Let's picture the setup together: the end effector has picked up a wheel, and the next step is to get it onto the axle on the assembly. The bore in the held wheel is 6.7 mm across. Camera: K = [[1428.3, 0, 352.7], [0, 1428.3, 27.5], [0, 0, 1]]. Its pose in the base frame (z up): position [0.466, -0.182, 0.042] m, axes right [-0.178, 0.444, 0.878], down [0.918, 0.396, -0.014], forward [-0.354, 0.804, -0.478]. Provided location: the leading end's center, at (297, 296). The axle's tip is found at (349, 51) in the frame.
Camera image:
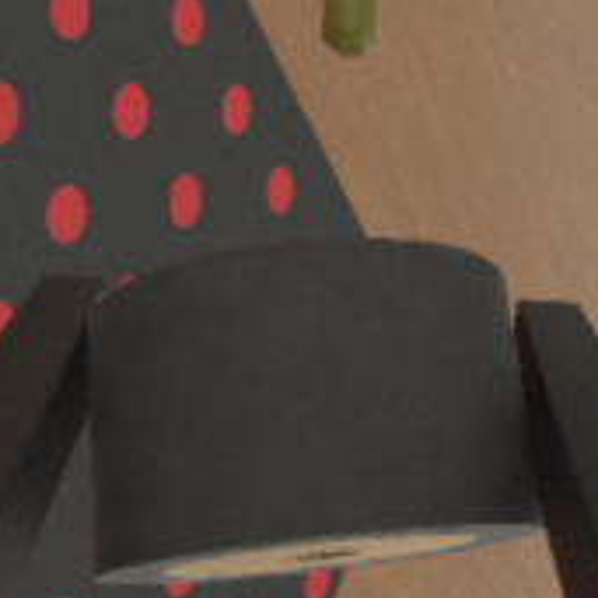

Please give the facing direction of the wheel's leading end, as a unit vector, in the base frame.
[-0.96, -0.08, -0.28]

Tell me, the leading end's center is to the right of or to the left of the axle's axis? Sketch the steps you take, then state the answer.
Leading end at (297, 296), axle at (349, 51)
Gap along the axis ≈ 22.1 mm
Pushed straight on, it lands at (311, 55)
Its miss has a component of 37.0 px to the left
Scale that way ≈ 11.1 px/mm
Offset = 37.0 / 11.1 = 3.3 mm
Final answer: Left

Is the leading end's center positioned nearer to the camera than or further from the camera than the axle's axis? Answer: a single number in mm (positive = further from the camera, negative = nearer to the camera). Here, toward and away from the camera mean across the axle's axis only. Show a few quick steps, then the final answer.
Leading end at (297, 296), axle at (349, 51)
Gap along the axis ≈ 22.1 mm
Pushed straight on, it lands at (311, 55)
Its miss has a component of 6.8 px further from the camera
Scale that way ≈ 4.41 px/mm
Offset = 6.8 / 4.41 = 1.5 mm
Final answer: 1.5

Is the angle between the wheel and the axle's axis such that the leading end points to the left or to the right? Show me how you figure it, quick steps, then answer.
Leading end at (297, 296)
20 mm back along its center line: (320, 546)
If it were straight, that would be at (281, 547)
The difference has a component of 38.7 px to the right
At about 12.75 px/mm, that's 38.7 / 12.75 = 3.0 mm
Its tail end leans asin(3.0 / 20) = 9° that way, so its leading end points to the left
Final answer: Left

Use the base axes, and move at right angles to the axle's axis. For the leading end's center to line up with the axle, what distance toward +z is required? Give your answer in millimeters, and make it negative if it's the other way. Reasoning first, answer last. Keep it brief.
Move to the right ≈ 3.3 mm, along [-0.13, 0.48, 0.87]
Move further from the camera ≈ -1.5 mm, along [0.06, 0.88, -0.47]
z: 3.3 × 0.87 + -1.5 × -0.47 = 3.6 mm
Final answer: 3.6
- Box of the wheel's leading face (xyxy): [87, 235, 502, 344]
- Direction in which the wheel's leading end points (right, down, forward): [-0.11, -0.91, 0.41]
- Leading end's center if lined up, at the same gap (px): (337, 293)
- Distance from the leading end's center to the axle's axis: 3.7 mm
